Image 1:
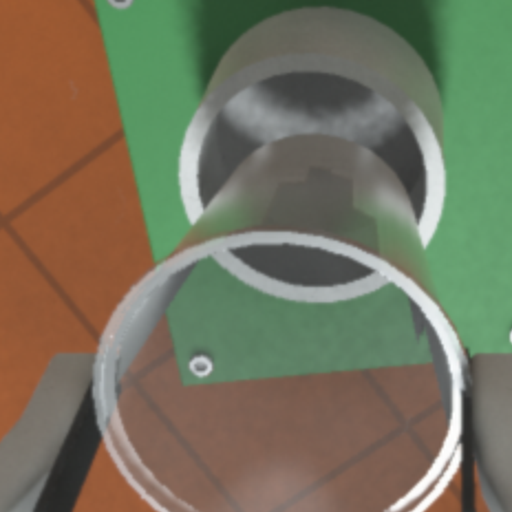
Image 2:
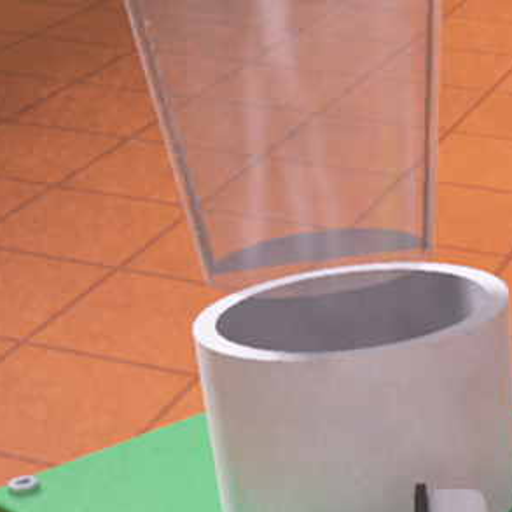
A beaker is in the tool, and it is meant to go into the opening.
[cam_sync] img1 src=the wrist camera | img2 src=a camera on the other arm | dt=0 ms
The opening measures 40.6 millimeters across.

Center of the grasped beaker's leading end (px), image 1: [316, 227]
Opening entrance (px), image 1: [312, 183]
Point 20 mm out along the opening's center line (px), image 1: [302, 229]
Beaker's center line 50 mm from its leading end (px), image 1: [290, 367]
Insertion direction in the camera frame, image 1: [0.00, -0.49, 0.87]
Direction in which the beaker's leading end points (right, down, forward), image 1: [-0.01, -0.49, 0.87]
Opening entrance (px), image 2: [350, 307]
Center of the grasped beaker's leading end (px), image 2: [319, 263]
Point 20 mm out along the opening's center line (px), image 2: [334, 172]
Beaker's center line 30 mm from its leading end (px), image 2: [293, 54]
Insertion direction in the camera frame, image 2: [0.11, 0.91, 0.41]
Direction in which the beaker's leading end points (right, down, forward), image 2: [0.12, 0.90, 0.41]
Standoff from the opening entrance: 6.0 mm
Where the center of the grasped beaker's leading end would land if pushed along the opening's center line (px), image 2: [324, 302]
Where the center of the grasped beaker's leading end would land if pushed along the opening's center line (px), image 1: [319, 213]
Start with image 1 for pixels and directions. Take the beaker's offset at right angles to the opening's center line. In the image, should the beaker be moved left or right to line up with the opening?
Left
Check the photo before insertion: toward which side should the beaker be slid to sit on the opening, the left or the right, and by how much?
The left, 2.2 mm
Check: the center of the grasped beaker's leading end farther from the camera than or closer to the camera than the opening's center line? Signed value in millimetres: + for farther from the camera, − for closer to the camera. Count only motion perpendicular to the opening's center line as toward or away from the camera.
5.4
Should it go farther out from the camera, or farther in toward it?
Farther in toward the camera, 5.4 mm.
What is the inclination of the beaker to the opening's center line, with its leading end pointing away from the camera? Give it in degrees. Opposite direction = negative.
0.0
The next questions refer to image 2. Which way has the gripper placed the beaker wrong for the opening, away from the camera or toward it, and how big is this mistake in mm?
Away from the camera, 4.4 mm.
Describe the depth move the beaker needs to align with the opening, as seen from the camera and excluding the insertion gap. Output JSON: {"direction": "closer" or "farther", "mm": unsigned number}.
{"direction": "closer", "mm": 4.4}
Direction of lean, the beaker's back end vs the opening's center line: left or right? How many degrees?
Left, 0.2 deg
